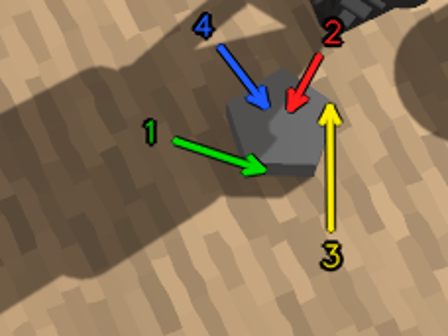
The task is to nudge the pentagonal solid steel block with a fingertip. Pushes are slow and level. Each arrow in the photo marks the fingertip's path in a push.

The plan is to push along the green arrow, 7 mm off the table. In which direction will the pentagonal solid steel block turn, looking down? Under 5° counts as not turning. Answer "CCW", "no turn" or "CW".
CCW
